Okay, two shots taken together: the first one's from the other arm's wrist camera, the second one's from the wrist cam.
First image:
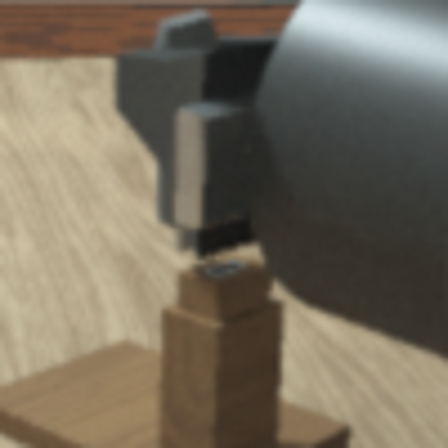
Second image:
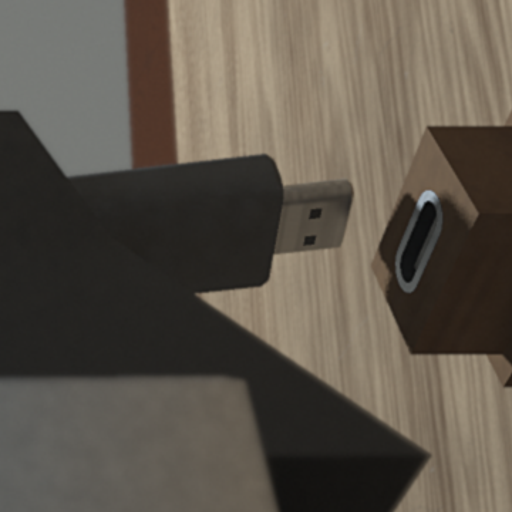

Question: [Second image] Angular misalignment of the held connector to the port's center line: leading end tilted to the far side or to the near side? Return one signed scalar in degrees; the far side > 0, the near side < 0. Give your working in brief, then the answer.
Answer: Leading end at (344, 213)
20 mm back along its center line: (129, 237)
If it were straight, that would be at (130, 214)
The difference has a component of 2.0 px to the far side
At about 1.9 px/mm, that's 2.0 / 1.9 = 1.1 mm
Its tail end leans asin(1.1 / 20) = 3° that way, so its leading end points to the near side
=> -3

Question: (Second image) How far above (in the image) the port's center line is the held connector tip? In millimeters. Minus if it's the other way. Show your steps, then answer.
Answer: Leading end at (344, 213), port at (418, 242)
Gap along the axis ≈ 3.5 mm
Pushed straight in, it lands at (382, 213)
Its miss has a component of 29.4 px toward the top of the picture
Scale that way ≈ 11.16 px/mm
Offset = 29.4 / 11.16 = 2.6 mm
=> 2.6

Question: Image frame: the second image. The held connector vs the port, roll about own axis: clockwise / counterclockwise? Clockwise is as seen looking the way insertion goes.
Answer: clockwise

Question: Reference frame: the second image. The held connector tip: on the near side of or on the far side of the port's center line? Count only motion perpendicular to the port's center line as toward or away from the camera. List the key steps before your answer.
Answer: The second image: leading end at (344, 213), port at (418, 242)
The first image: leading end at (191, 246), port at (225, 267)
Let g be the gap along the axis, d the offset away from the second image's camera, and s the offset downward in the second image
s ≈ -2.6 mm
In the second image it looks 6.2 mm out along the axis: 0.9 g + 0.43 d + 0.01 s = 6.2
In the first image it looks -7.1 mm across the axis (right is positive): -1.0 d + 0.04 s = -7.1
Solving: g = 3.6 mm, d = 7.0 mm
=> far side

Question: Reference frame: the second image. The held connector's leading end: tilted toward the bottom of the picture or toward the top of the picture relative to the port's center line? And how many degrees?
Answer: up, 6°

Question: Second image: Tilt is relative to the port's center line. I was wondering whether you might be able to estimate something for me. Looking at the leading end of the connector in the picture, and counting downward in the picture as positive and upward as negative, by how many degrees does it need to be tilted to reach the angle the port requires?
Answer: +6°
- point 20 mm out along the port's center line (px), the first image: (229, 173)
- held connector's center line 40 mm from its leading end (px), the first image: (186, 59)
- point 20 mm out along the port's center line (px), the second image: (186, 243)
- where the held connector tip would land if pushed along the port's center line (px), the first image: (191, 262)

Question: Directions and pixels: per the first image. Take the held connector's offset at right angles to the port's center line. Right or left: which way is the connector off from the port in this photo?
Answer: It's off to the left.

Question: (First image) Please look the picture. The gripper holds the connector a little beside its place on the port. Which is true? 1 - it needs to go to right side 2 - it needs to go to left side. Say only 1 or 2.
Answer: 1
